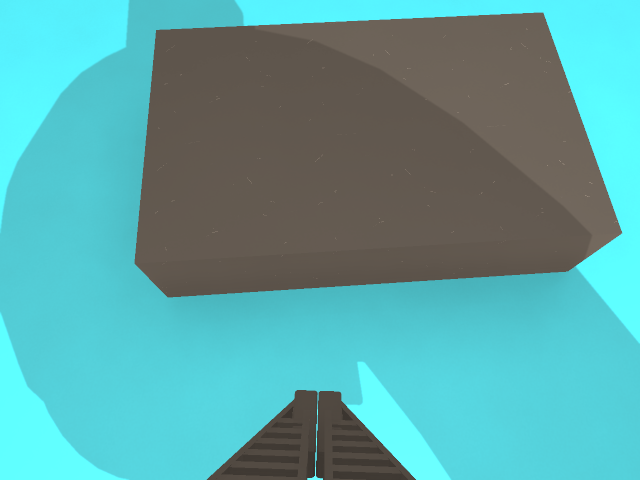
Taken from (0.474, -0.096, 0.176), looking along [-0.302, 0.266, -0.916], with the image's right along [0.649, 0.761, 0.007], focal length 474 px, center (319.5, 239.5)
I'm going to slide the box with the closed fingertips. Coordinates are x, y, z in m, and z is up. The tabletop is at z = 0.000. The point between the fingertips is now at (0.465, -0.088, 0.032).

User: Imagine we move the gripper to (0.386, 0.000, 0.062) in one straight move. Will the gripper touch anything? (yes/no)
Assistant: no

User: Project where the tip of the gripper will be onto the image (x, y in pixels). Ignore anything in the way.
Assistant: (368, 19)

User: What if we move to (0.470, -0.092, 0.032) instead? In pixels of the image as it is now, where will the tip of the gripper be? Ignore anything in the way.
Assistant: (318, 428)

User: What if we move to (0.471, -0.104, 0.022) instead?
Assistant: (291, 459)
